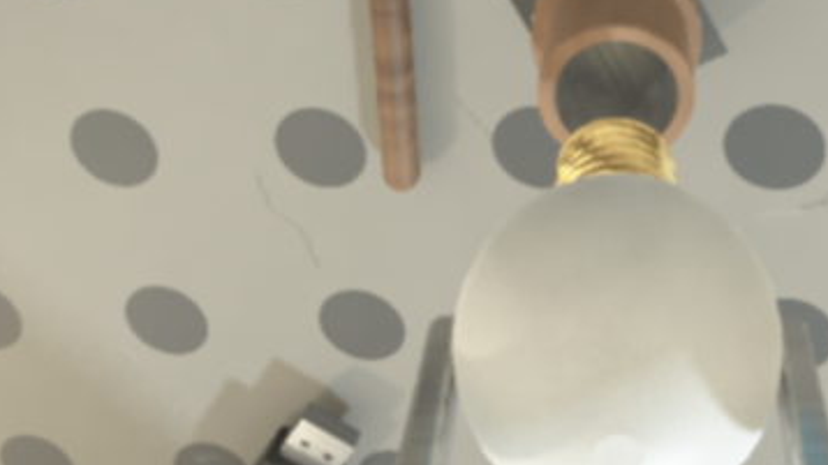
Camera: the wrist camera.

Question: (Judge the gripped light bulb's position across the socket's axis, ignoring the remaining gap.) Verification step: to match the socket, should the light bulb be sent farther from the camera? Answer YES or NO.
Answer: NO
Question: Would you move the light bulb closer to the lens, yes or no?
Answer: Yes
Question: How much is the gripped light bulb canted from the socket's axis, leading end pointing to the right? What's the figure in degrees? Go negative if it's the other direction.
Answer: 0
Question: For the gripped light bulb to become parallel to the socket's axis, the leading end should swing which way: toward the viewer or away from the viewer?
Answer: Toward
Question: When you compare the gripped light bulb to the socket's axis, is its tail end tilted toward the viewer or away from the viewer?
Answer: Toward
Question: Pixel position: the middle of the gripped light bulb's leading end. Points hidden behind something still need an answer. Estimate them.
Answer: [615, 168]
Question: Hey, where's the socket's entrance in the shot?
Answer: [616, 96]
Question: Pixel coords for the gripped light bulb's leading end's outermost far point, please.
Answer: [615, 216]
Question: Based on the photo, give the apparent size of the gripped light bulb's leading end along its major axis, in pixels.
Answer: 109
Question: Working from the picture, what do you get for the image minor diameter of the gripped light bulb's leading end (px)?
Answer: 96
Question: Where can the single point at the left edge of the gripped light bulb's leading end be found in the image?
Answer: [560, 168]
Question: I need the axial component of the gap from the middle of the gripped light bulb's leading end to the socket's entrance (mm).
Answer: 10.1
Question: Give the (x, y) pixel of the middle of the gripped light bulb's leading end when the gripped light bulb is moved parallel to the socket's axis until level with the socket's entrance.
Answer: [615, 131]
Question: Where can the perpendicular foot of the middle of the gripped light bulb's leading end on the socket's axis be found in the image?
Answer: [616, 132]
